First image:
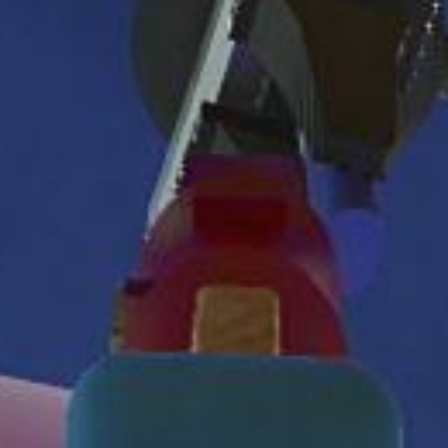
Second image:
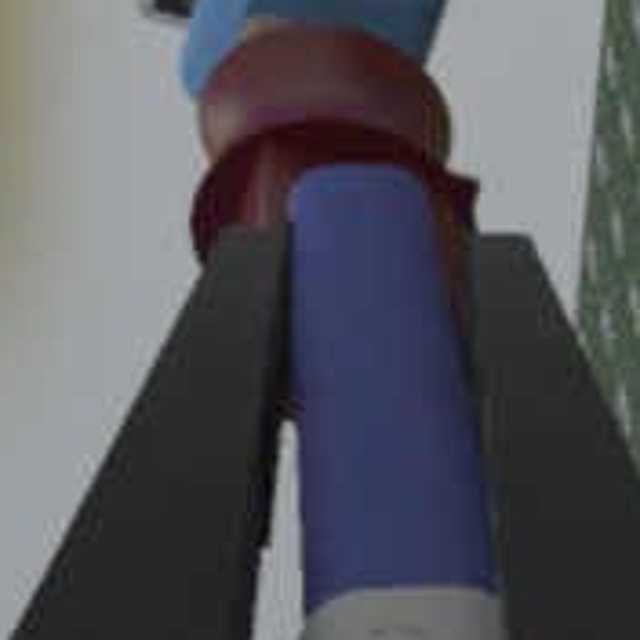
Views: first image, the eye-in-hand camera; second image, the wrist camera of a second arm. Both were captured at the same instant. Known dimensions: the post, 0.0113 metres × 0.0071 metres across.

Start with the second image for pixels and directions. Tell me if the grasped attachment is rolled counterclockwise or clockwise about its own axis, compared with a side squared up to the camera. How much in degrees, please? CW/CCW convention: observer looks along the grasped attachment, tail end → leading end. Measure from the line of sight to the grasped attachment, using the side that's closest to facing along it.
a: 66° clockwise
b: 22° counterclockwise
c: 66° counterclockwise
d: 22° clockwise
b

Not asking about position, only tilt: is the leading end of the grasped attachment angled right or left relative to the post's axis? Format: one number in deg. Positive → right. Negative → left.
0

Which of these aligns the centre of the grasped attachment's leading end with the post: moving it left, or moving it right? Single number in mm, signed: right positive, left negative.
2.2

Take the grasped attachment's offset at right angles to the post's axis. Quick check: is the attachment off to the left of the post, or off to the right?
It's off to the left.

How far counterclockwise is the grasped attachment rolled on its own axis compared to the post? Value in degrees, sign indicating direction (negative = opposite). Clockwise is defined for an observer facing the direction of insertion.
16

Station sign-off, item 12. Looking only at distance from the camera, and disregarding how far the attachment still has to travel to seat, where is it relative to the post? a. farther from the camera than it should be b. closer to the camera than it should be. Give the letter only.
a

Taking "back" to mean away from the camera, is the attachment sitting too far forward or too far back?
too far back

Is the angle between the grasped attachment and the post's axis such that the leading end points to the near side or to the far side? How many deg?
0°

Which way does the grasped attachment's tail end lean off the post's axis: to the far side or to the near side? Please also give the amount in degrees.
0°
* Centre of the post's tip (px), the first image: (349, 252)
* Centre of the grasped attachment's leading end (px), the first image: (239, 227)
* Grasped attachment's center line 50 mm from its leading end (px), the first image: (234, 391)
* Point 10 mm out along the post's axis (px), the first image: (353, 279)
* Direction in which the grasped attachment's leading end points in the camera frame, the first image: [0.00, -0.17, 0.99]
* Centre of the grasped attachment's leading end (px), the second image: (346, 356)
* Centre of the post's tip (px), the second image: (358, 207)
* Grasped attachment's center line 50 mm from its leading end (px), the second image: (324, 119)
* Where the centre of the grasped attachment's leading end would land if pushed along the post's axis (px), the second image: (347, 367)
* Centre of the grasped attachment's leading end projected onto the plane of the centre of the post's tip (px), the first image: (239, 223)
